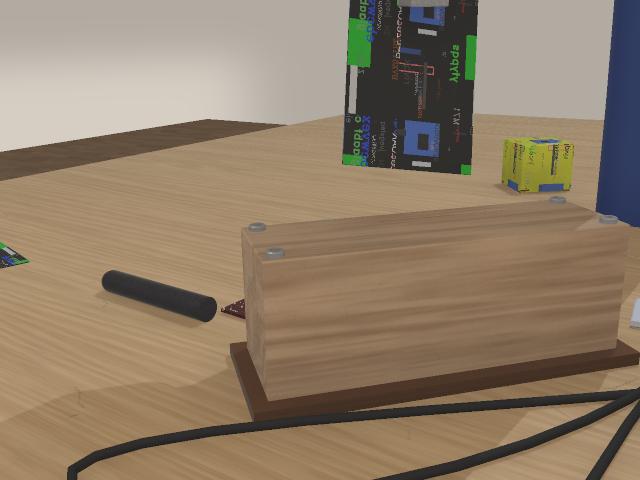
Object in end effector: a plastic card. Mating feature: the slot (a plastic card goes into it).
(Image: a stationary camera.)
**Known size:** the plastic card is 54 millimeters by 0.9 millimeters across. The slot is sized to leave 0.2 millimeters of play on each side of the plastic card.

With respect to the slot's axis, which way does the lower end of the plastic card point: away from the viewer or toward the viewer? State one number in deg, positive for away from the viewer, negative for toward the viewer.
-19
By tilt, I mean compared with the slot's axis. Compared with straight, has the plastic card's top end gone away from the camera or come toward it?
Away
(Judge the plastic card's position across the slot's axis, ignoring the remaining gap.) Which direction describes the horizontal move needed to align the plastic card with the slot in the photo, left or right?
Right
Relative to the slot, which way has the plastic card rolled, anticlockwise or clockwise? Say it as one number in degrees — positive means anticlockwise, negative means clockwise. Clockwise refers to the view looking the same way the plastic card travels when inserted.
0
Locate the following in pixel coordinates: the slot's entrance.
[442, 215]
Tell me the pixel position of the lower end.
[408, 170]
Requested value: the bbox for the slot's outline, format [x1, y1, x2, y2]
[380, 209, 502, 221]
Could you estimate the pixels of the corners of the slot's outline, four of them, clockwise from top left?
[380, 220], [500, 209], [502, 210], [381, 221]
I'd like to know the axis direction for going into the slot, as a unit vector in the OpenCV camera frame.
[0.02, 0.96, 0.29]
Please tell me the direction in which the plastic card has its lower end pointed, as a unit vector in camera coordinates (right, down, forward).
[-0.05, 1.00, -0.02]
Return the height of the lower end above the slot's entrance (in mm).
18.5 mm
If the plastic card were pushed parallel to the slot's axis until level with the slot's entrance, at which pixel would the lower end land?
[407, 215]
